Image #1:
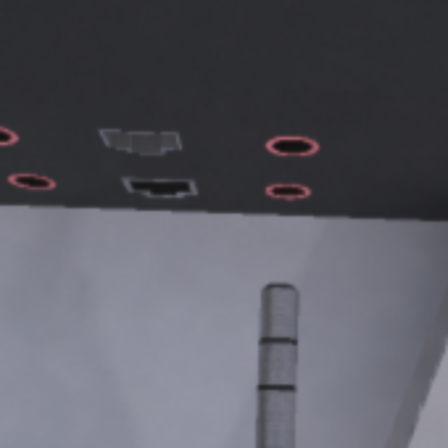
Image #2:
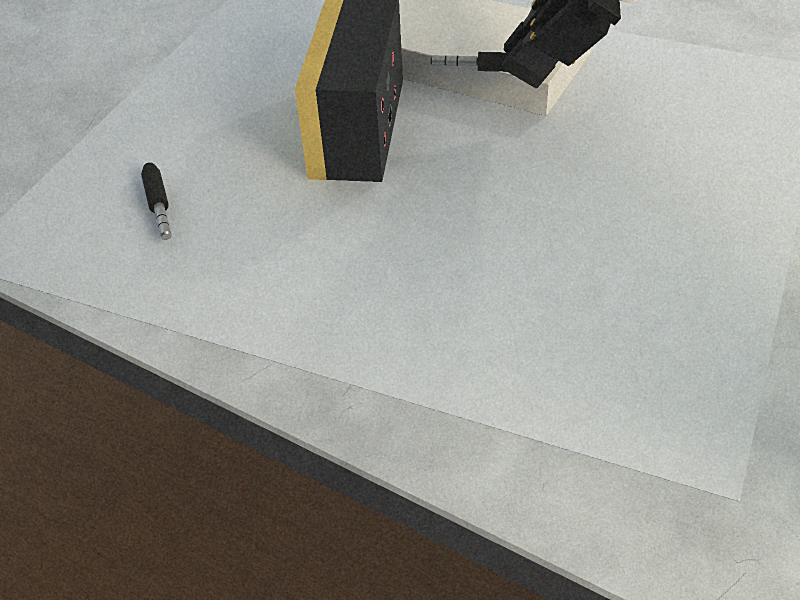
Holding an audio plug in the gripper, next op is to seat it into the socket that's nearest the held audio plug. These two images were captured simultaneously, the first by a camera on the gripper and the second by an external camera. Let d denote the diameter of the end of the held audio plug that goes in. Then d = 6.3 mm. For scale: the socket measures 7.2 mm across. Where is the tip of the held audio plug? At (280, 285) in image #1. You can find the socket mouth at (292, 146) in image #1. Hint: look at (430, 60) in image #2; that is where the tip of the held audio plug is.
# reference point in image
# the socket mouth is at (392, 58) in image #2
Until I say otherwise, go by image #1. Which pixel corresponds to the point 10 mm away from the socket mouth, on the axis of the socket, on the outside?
(290, 202)
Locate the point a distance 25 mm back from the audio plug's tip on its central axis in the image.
(275, 438)
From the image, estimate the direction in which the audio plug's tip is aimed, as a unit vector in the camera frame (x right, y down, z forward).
[0.03, -0.98, 0.19]
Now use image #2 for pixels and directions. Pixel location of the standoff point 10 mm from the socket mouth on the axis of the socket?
(408, 59)
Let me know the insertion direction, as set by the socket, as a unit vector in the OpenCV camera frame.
[-0.99, -0.05, 0.11]
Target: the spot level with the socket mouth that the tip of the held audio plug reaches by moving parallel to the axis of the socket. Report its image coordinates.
(392, 59)
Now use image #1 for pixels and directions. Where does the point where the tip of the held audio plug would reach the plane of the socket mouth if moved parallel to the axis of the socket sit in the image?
(284, 145)
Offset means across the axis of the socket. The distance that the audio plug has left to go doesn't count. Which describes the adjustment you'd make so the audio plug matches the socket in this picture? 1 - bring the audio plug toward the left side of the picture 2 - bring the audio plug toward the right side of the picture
2
